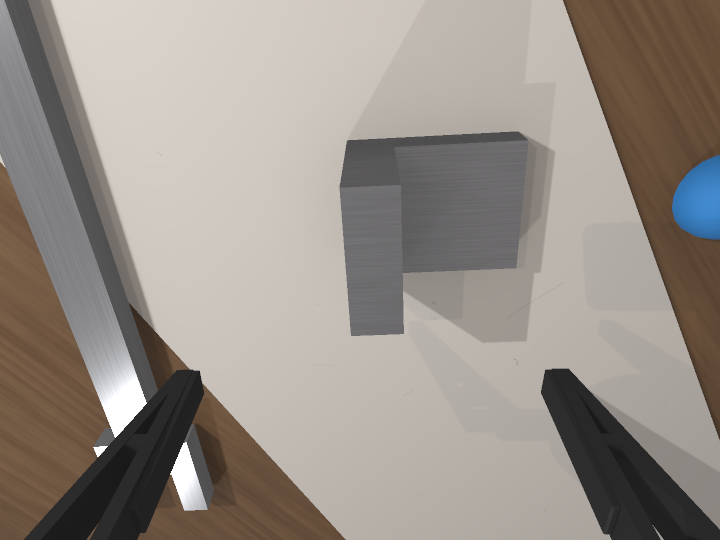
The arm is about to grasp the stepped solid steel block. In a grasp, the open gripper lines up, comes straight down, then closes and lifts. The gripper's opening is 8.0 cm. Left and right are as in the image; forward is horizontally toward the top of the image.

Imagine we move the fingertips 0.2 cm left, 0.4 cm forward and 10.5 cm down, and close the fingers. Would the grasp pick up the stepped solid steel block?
Yes.

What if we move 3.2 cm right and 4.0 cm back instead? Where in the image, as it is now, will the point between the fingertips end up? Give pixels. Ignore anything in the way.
(486, 497)

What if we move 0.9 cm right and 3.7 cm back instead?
(404, 490)

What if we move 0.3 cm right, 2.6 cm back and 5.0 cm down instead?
(378, 346)

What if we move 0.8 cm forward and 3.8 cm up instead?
(372, 493)

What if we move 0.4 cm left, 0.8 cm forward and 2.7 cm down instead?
(355, 294)

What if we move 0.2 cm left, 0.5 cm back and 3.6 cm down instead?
(363, 317)
